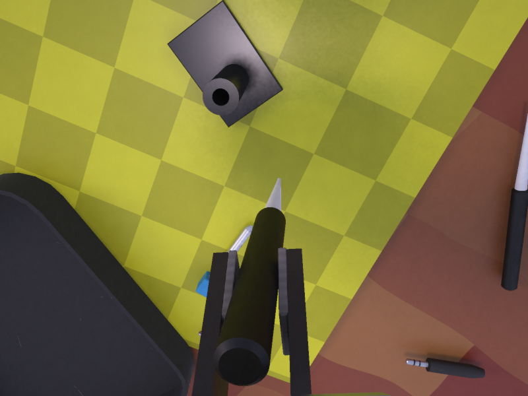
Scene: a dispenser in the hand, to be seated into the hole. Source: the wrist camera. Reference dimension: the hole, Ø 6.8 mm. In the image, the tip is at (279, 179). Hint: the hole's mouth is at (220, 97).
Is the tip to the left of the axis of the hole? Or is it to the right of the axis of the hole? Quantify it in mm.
right, 30 mm
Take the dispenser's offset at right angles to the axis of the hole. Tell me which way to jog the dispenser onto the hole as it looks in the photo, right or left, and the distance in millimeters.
Left, 30 millimeters
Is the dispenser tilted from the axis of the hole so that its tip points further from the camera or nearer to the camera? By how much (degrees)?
further, 5.2 degrees
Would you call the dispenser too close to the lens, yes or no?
No
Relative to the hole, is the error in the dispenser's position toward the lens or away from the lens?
Away from the lens
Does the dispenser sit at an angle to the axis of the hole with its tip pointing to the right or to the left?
right
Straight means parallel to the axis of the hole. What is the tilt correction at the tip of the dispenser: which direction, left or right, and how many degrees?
Left, 3.8°
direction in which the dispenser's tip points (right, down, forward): [0.09, -0.29, 0.95]
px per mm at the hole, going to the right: 2.6
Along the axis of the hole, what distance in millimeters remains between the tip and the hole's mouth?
Hard to tell from nearly end-on: roughly 8 to 27 mm. A side view would help.
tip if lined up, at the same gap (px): (212, 107)
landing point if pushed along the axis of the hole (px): (280, 162)
